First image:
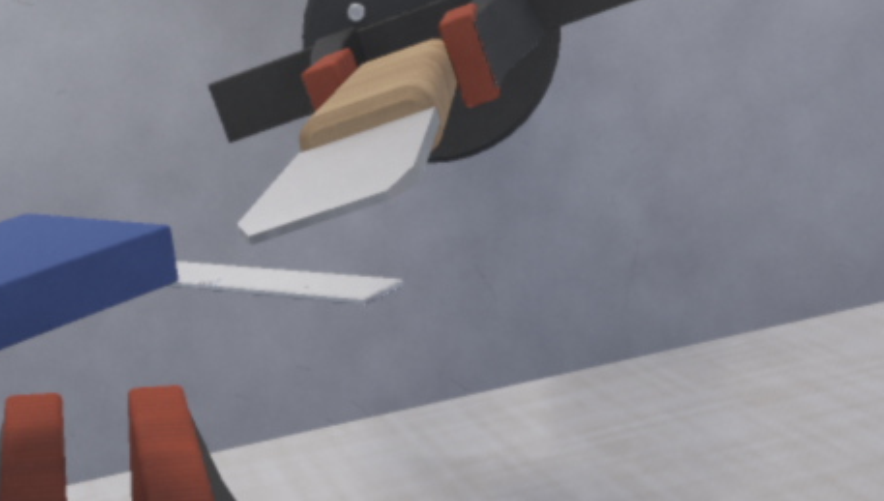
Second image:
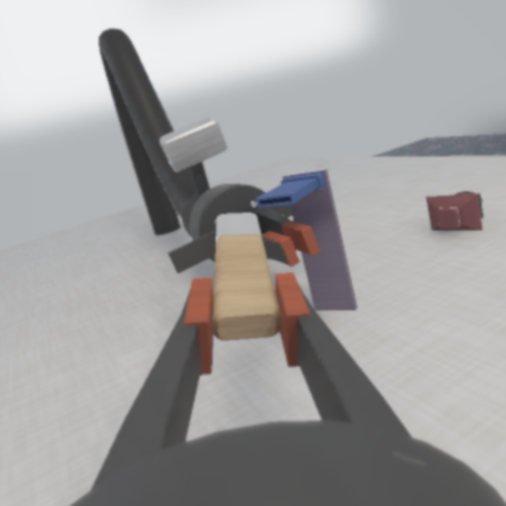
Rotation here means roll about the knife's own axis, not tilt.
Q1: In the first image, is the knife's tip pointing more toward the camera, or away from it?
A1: toward

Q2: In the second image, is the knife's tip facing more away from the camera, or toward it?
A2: away

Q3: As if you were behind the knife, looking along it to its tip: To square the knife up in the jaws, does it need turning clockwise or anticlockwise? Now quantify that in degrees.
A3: 0.0 degrees
